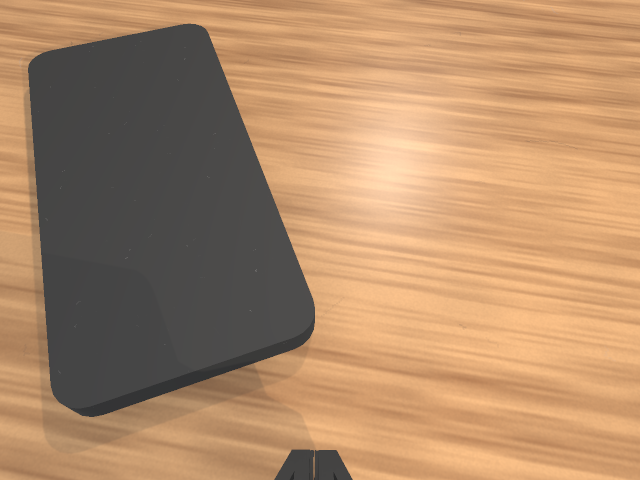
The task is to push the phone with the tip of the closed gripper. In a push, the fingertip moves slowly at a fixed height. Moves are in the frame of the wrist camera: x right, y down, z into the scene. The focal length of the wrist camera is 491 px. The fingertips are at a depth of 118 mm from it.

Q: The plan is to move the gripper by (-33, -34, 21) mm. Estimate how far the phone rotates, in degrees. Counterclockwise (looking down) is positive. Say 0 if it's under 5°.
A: 0

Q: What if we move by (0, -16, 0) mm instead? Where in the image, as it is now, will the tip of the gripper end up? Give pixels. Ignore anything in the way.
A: (313, 405)

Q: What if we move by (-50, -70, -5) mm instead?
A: (97, 176)

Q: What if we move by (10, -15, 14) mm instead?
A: (350, 392)
